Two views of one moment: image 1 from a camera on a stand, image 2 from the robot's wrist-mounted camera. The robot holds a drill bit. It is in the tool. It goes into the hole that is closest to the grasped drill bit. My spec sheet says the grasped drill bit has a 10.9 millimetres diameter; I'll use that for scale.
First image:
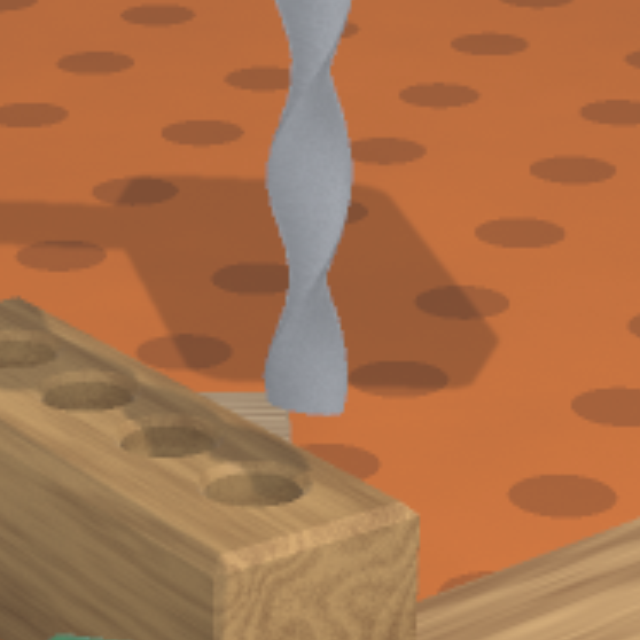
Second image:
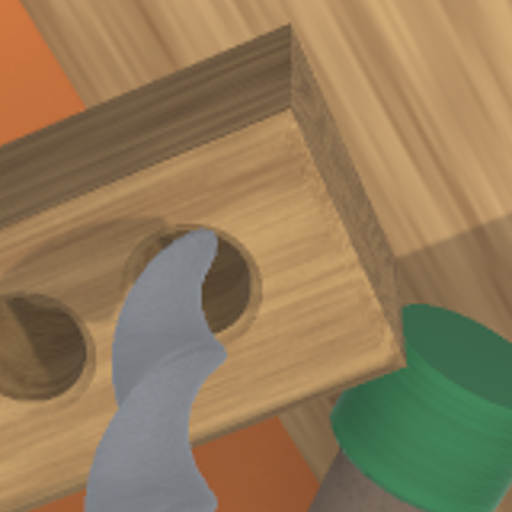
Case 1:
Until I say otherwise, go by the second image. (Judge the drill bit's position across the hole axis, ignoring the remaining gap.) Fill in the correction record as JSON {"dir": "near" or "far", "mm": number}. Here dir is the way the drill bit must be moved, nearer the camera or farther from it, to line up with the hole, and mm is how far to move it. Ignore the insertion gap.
{"dir": "far", "mm": 6.8}
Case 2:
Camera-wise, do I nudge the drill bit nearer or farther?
farther
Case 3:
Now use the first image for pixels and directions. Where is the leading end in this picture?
[305, 405]
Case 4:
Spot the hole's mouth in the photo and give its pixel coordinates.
[253, 483]
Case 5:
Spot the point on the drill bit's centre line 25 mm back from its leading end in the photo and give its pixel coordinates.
[308, 221]
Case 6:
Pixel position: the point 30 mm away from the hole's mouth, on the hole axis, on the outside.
[255, 265]
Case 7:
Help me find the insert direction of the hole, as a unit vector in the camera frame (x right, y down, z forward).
[0.03, 0.87, 0.50]
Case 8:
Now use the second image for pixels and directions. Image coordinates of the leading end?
[179, 269]
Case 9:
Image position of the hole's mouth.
[191, 289]
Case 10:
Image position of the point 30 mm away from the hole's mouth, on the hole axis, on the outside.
[177, 422]
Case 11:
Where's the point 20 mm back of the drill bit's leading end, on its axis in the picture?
[169, 357]
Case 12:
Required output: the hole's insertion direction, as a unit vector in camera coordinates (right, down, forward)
[0.00, -0.49, 0.87]
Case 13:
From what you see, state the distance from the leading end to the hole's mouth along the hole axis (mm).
10.1
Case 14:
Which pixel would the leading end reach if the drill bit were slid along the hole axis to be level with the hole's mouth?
[184, 230]
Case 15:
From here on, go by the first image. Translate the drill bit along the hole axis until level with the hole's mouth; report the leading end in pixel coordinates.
[304, 477]
